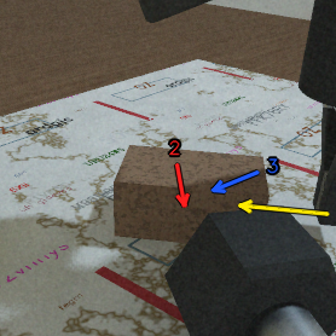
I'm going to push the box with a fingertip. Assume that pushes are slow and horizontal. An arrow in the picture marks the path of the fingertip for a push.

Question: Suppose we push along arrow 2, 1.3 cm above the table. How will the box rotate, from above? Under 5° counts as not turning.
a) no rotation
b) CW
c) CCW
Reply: c
